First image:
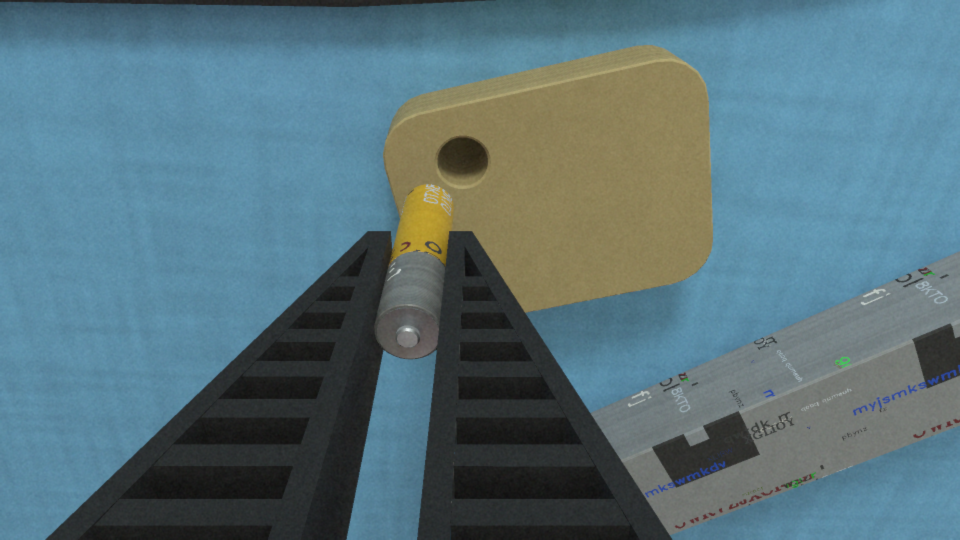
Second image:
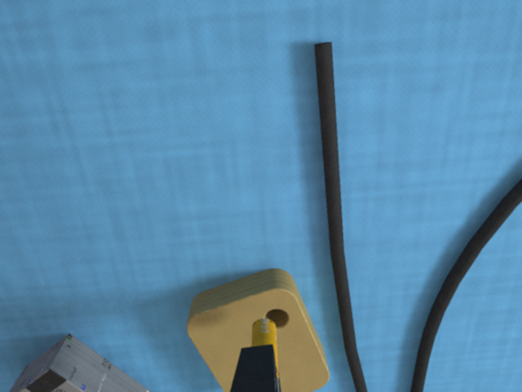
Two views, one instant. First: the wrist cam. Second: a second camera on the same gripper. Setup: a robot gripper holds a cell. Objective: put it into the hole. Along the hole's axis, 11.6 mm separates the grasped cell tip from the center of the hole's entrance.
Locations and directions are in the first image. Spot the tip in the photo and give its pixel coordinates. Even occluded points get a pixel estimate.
[429, 206]

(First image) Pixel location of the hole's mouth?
[462, 162]

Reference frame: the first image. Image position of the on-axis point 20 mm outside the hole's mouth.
[463, 198]

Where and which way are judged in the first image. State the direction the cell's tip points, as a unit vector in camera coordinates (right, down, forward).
[0.00, -0.52, 0.85]

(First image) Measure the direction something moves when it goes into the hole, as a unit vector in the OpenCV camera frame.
[-0.03, -0.49, 0.87]

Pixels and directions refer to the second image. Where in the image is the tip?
[263, 327]

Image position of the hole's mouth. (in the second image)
[276, 319]

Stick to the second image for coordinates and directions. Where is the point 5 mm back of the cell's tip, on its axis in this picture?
[263, 335]

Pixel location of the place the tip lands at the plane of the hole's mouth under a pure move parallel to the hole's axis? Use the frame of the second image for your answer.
[262, 309]

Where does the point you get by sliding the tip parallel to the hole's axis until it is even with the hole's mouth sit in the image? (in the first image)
[431, 185]

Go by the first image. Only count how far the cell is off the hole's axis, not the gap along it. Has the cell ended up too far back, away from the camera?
Yes

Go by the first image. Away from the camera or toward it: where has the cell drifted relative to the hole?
Away from it

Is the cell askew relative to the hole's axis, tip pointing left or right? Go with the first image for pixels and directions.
right

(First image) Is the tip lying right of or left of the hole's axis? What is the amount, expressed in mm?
left, 6.9 mm

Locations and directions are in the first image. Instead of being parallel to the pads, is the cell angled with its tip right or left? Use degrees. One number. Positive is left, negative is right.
0.0

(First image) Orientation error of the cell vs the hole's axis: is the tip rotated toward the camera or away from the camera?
toward

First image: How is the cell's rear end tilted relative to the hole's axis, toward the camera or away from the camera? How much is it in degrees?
away, 2.0°
